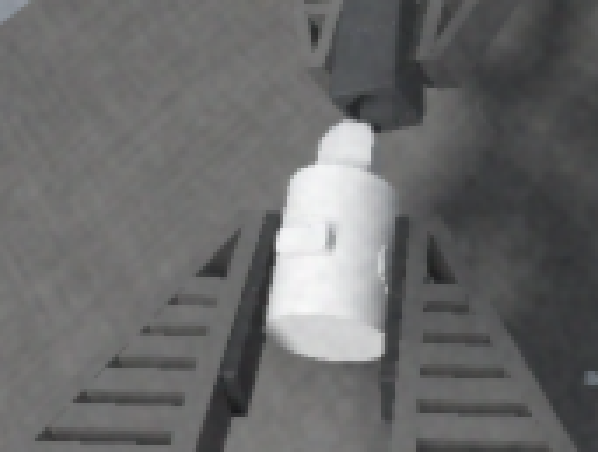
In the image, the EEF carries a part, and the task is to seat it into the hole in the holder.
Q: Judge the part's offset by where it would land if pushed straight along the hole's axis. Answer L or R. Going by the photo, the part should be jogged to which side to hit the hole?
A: R
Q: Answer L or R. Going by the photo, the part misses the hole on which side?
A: L
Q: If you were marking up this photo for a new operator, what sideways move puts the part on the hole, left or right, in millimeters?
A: Right, 3.7 mm
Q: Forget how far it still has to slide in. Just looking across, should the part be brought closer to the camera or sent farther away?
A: closer
